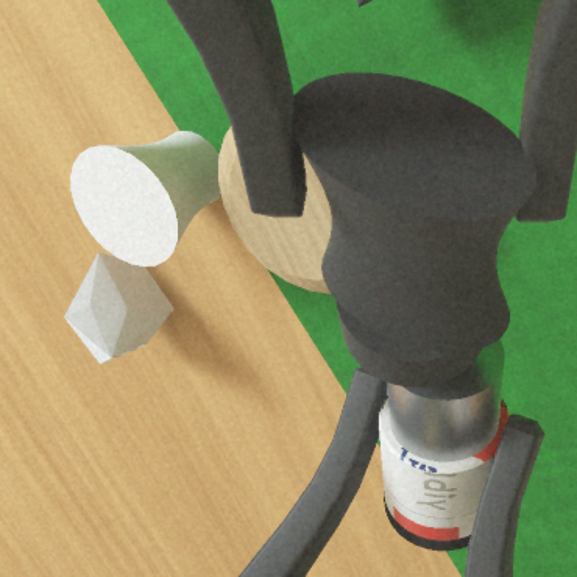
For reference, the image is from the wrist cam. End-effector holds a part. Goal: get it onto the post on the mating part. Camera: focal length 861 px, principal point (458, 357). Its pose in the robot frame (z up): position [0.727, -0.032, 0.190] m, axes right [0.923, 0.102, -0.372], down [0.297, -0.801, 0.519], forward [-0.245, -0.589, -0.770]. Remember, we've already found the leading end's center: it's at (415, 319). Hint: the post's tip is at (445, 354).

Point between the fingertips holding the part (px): (410, 204)
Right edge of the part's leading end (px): (489, 319)
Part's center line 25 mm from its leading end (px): (413, 250)
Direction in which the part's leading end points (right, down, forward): [-0.03, 0.41, 0.91]
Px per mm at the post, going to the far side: 3.8
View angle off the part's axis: 26.9 degrees
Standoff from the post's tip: 7.9 mm
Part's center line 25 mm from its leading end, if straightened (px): (413, 214)
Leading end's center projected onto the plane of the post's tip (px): (416, 348)

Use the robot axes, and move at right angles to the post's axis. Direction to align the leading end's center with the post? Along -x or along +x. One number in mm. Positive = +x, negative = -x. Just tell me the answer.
+5.9

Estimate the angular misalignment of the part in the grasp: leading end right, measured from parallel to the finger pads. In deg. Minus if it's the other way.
-0.8

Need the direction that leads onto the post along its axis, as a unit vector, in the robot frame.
[0.00, -0.98, -0.21]

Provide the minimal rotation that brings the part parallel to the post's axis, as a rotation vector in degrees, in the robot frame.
[-16, -2, 7]

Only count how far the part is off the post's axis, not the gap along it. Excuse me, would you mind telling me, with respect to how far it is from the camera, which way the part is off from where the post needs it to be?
Too far from the camera

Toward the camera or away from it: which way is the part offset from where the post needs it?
Away

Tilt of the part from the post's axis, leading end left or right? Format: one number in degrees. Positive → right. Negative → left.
-0.3

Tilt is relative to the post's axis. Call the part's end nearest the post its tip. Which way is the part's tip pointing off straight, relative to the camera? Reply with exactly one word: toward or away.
away

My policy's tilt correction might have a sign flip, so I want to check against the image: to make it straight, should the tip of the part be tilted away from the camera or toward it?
The tip should be tilted toward the camera.
